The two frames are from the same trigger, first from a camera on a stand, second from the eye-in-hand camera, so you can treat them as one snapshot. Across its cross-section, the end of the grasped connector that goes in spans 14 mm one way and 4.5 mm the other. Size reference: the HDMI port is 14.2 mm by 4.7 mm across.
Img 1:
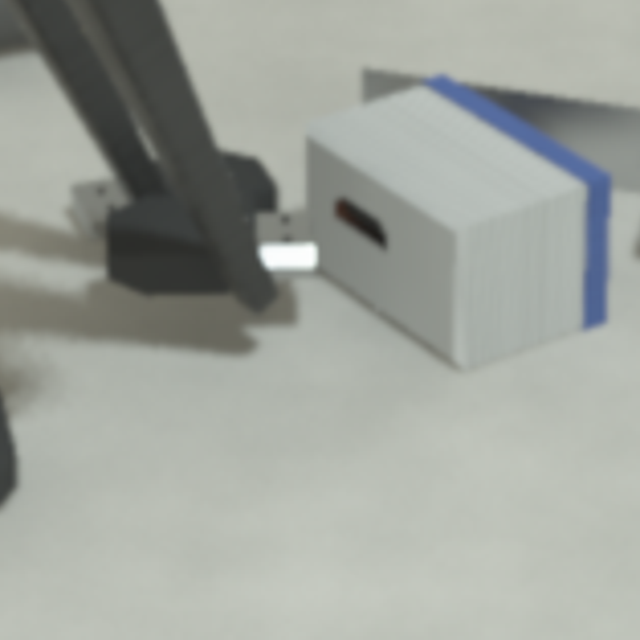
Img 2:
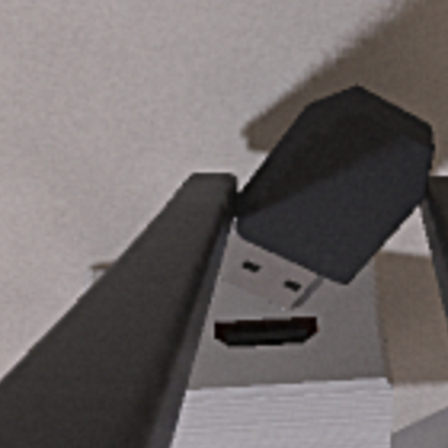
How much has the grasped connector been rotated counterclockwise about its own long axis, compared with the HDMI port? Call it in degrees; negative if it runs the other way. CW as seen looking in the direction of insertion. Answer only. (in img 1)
-5
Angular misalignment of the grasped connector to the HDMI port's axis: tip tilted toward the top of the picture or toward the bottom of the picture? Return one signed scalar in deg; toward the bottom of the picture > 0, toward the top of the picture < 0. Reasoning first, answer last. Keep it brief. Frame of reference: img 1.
Tip at (314, 241)
30 mm back along its center line: (119, 246)
If it were straight, that would be at (150, 296)
The difference has a component of 57.6 px toward the top of the picture
At about 6.6 px/mm, that's 57.6 / 6.6 = 8.7 mm
Its back end leans asin(8.7 / 30) = 17° that way, so its tip points toward the bottom of the picture
So: 17
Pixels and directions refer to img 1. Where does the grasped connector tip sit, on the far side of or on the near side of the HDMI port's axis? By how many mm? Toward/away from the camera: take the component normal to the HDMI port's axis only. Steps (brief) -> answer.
Img 1: tip at (314, 241), HDMI port at (361, 221)
Img 2: tip at (255, 284), HDMI port at (266, 332)
Let g be the gap along the axis, d the offset away from img 1's camera, and s the offset downward in img 1
s ≈ 0.6 mm
In img 1 it looks 7.9 mm out along the axis: 0.86 g + 0.51 d = 7.9
In img 2 it looks -1.2 mm across the axis (right is positive): 0.83 d - 0.56 s = -1.2
Solving: g = 9.8 mm, d = -1.0 mm
So: 1.0 mm to the near side
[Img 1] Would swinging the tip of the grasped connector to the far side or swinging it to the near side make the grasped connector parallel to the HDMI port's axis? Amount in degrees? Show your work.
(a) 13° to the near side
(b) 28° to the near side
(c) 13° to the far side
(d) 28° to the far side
If it were straight, the grasped connector would be seen about 60° from end-on
It's seen about 88° from end-on
Its back end leans 88 - 60 = 28° to the far side, so its tip points to the near side
So: d
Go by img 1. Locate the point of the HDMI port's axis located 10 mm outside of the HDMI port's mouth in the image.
(308, 239)
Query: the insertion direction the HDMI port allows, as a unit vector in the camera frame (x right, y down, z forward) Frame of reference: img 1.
[0.83, -0.25, 0.50]
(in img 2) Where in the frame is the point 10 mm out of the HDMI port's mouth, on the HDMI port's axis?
(264, 282)
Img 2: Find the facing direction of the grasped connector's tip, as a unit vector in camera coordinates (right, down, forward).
[-0.55, 0.69, 0.47]
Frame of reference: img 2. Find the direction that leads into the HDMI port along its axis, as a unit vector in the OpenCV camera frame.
[-0.02, 0.78, 0.62]
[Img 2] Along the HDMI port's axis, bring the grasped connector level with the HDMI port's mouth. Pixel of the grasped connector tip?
(257, 333)
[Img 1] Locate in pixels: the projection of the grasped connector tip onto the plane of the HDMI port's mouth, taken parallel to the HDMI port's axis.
(365, 223)
